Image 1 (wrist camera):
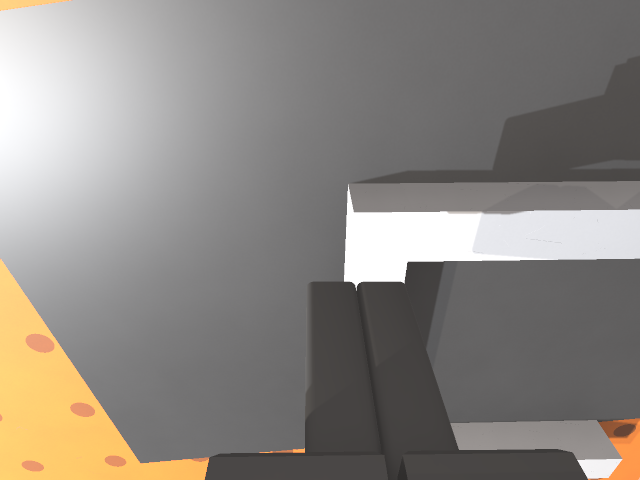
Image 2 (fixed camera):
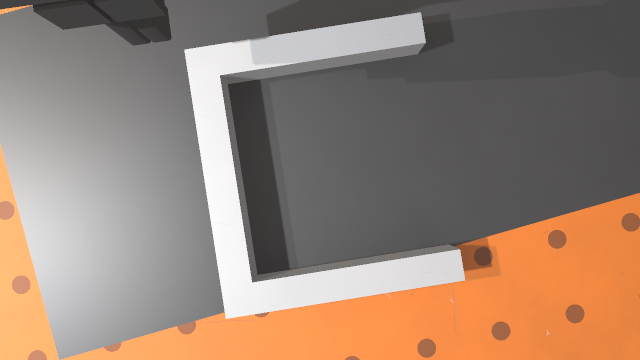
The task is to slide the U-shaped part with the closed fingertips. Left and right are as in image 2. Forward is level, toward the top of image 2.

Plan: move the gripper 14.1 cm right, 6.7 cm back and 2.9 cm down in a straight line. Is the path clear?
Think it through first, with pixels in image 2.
Path of the gripper's tip: (149, 26) to (414, 160)
Height above the table: 6.5 cm to 3.6 cm
Nothing is in the way.
Answer: Yes
